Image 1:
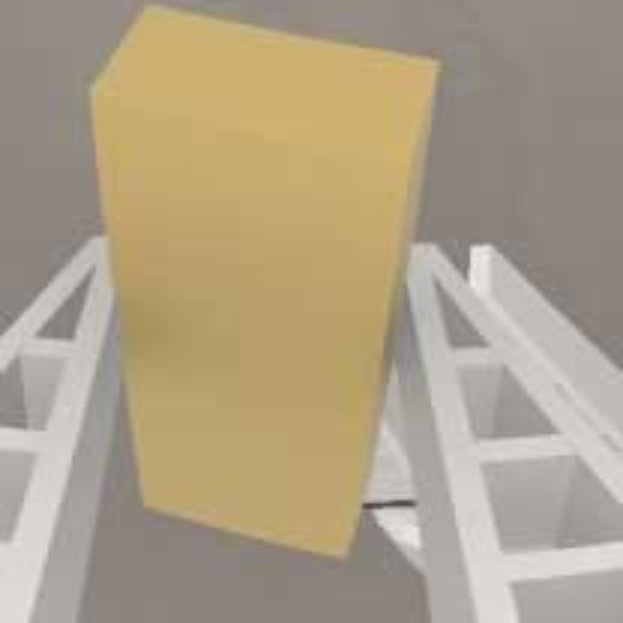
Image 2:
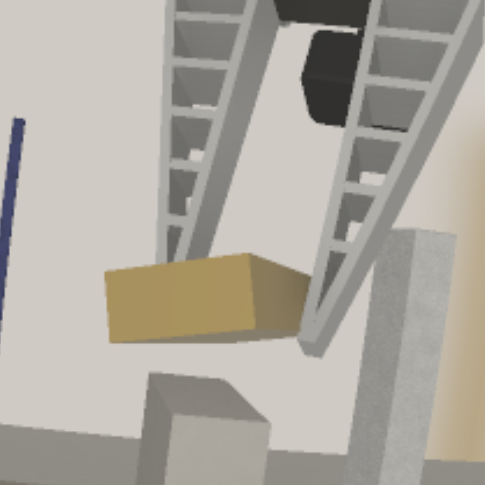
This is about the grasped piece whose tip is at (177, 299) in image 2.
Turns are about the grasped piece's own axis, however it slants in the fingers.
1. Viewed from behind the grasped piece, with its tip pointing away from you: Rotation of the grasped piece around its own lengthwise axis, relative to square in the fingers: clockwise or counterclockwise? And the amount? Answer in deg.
16° clockwise
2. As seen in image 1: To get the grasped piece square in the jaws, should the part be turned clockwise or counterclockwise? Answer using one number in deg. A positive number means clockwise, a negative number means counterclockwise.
-16
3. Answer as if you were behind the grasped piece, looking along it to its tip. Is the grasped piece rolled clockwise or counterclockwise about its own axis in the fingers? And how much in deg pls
16° clockwise
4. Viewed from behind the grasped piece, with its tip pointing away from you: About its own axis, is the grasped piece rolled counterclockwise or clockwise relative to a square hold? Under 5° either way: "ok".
Clockwise
